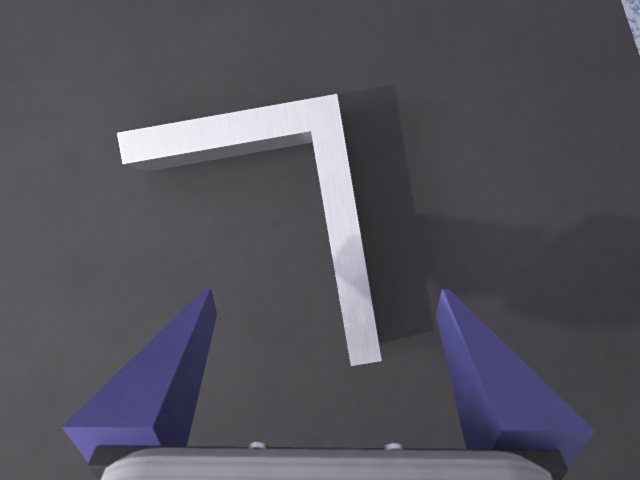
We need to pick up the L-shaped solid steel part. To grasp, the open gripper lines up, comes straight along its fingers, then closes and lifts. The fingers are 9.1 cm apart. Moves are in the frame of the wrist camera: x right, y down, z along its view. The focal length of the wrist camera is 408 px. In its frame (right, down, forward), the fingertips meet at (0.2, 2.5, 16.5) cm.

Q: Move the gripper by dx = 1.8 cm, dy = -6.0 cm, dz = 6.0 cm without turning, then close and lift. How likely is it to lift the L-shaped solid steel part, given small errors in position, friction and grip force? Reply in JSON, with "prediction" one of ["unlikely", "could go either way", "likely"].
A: {"prediction": "likely"}

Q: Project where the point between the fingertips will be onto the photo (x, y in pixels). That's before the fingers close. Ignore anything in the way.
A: (357, 176)

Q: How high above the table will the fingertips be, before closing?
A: 1.2 cm
